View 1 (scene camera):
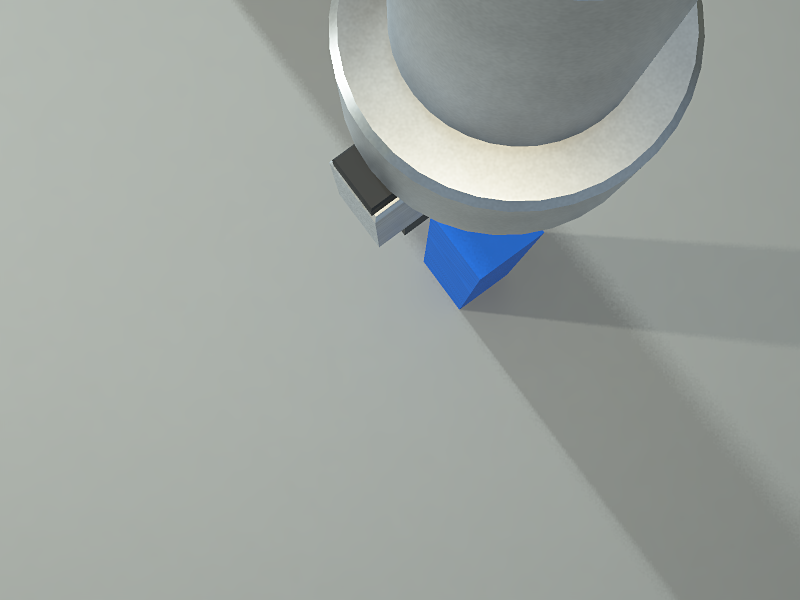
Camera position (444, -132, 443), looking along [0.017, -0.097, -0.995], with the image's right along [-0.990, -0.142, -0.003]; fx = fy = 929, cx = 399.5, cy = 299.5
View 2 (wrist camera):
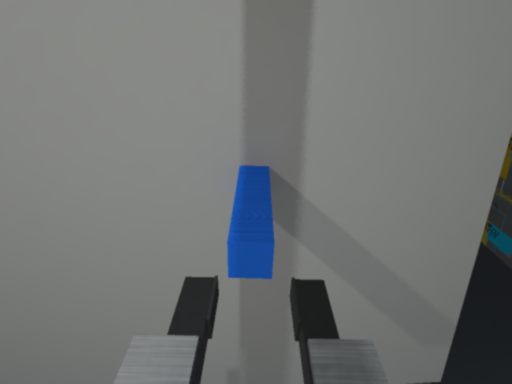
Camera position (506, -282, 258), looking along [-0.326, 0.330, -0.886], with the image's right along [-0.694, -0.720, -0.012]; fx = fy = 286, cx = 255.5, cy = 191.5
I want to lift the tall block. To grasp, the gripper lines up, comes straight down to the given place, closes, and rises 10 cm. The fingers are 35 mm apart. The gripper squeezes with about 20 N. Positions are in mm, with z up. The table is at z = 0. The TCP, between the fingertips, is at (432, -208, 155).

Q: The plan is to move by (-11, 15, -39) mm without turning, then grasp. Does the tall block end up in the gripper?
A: Yes

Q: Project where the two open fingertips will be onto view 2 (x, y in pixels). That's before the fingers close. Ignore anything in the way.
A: (223, 259) and (278, 260)

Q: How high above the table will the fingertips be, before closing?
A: 116 mm

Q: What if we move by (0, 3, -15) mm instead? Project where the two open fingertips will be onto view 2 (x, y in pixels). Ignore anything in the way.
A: (218, 266) and (282, 268)

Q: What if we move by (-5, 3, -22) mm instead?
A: (226, 262) and (288, 264)

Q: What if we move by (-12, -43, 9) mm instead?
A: (305, 265) and (388, 267)

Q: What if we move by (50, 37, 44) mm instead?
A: (17, 360) and (121, 362)

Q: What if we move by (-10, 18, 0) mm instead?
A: (208, 312) and (276, 314)

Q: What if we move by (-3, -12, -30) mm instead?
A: (243, 238) and (304, 239)

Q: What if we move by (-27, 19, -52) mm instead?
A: (238, 263) and (288, 264)

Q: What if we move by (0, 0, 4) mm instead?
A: (216, 291) and (290, 292)
